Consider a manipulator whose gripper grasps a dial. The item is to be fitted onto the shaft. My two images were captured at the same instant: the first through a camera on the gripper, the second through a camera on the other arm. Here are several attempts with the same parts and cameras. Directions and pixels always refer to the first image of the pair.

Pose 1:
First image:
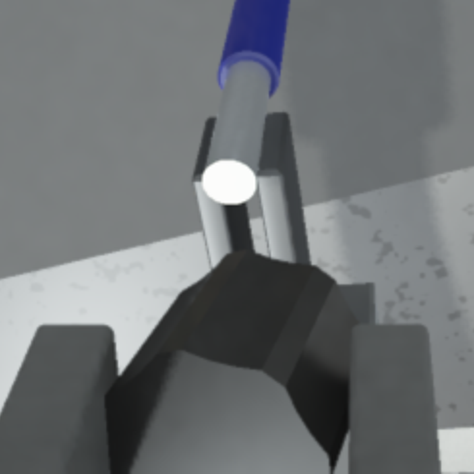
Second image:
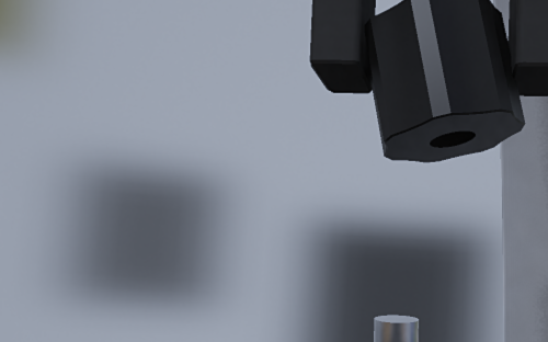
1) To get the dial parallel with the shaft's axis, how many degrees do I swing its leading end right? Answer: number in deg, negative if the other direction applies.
-14.3

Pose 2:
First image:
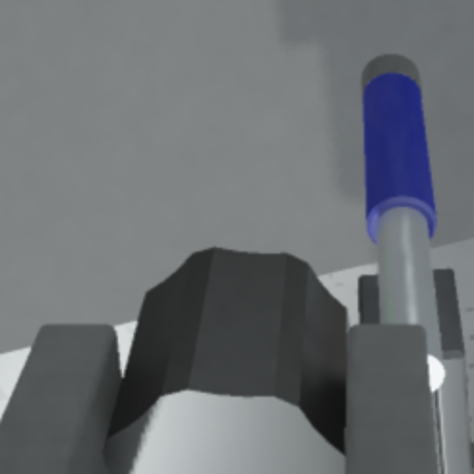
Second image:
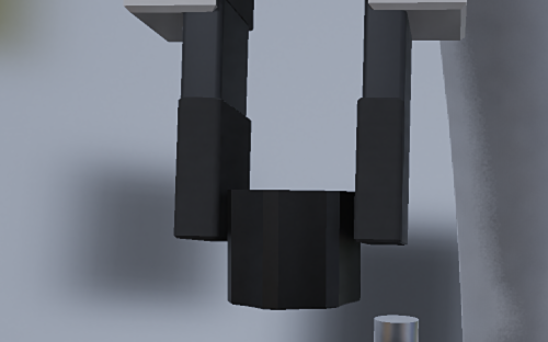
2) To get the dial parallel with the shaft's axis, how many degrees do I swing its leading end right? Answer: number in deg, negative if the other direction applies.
-0.9

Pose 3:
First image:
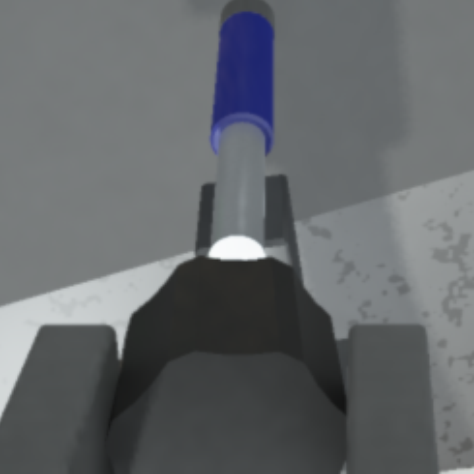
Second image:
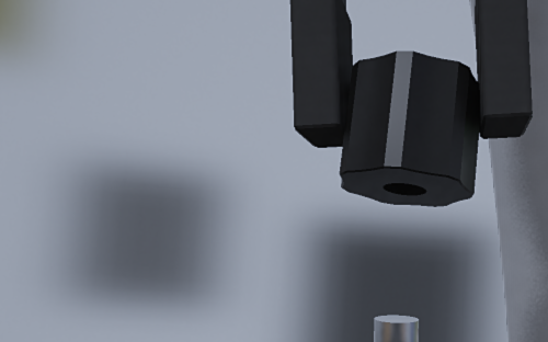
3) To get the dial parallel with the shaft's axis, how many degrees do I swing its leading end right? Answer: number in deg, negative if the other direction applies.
1.6

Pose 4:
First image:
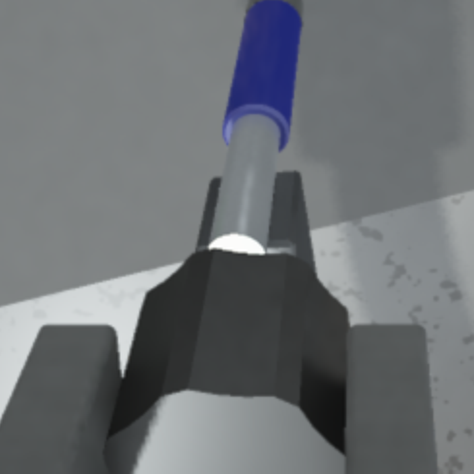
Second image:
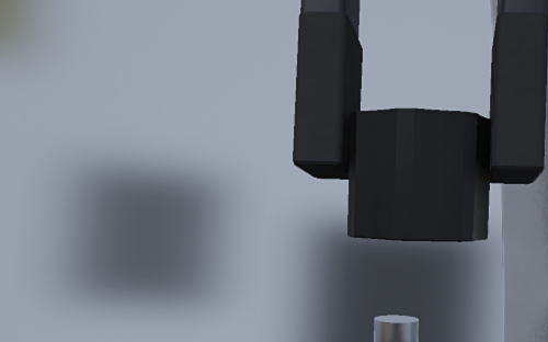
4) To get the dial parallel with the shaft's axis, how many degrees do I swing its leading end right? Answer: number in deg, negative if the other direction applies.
0.0

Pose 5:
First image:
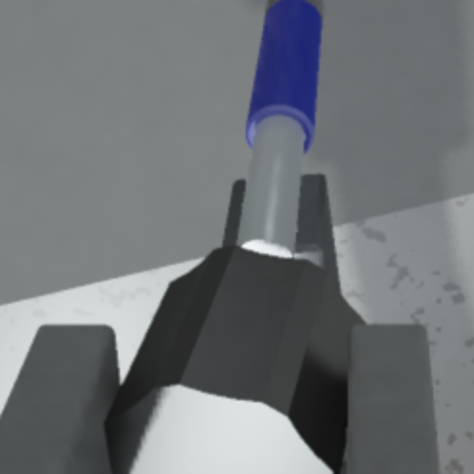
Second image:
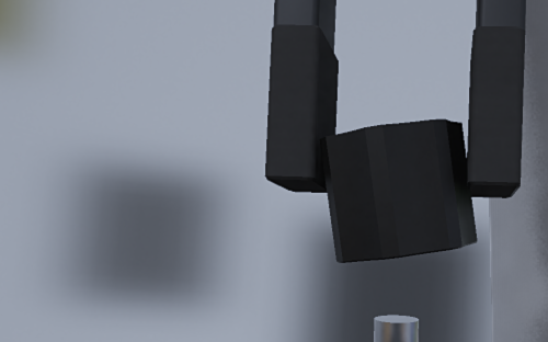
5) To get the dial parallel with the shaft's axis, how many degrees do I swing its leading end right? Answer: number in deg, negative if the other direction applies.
-9.3

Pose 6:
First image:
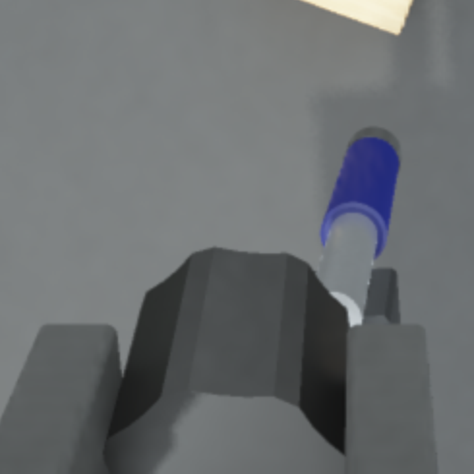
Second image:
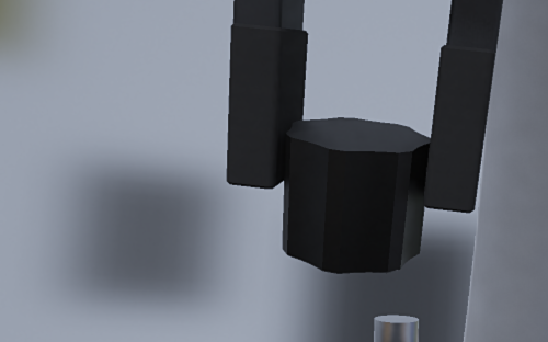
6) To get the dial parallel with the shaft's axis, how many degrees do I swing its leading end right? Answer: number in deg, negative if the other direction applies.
10.2
